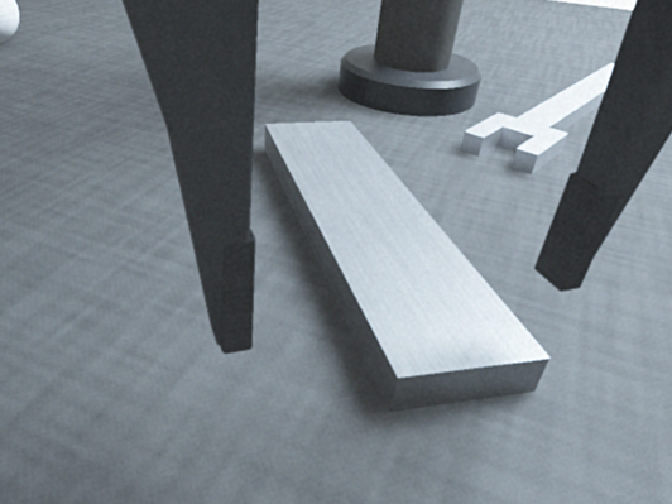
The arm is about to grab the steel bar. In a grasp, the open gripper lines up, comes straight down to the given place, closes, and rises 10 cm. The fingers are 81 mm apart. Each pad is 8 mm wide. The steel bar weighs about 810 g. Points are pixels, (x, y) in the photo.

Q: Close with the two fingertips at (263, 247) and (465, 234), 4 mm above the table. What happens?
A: It's held firmly, and lifts cleanly.
